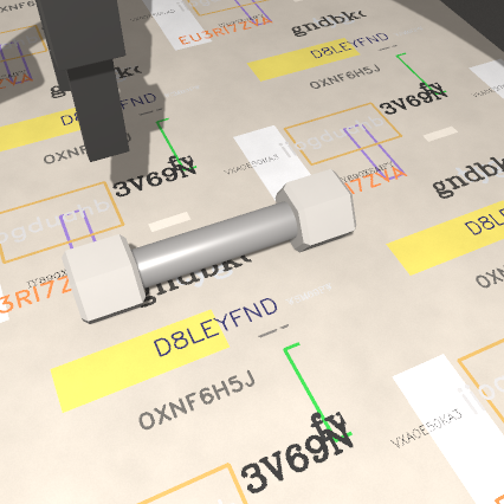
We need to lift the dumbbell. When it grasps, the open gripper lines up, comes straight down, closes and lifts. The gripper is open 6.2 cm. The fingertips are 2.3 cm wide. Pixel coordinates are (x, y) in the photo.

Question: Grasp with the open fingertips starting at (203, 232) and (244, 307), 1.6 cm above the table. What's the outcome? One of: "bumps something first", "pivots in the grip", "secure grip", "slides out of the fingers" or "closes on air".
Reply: secure grip
